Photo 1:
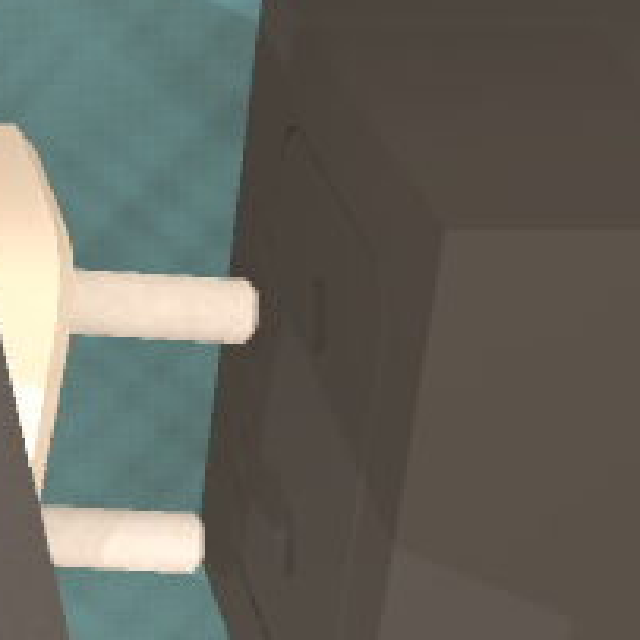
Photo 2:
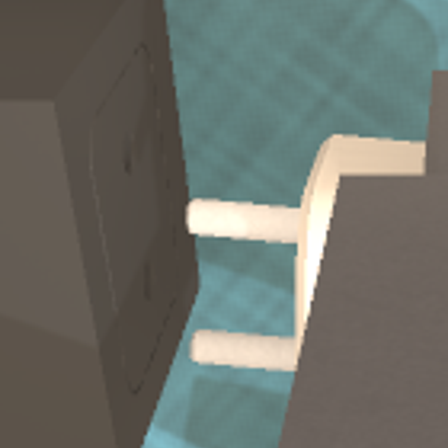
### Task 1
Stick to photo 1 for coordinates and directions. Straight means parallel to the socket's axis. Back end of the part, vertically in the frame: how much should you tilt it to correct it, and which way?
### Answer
2.9°, down
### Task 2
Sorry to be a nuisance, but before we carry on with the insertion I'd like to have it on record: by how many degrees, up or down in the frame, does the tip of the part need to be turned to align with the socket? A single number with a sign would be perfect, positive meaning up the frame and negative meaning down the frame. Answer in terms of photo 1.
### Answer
+2.9°
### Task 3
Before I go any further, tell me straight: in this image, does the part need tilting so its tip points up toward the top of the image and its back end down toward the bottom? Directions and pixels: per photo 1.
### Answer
Yes
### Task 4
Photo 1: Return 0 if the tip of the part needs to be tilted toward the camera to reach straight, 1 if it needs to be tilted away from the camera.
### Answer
0
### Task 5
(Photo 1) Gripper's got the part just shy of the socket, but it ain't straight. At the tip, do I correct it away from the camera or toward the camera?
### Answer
Toward
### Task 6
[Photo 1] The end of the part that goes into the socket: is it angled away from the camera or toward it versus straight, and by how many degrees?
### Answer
Away from the camera, 4.2°
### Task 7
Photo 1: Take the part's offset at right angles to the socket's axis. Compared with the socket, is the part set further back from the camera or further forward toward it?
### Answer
Further forward
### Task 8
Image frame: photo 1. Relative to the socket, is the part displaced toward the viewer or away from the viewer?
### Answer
Toward the viewer
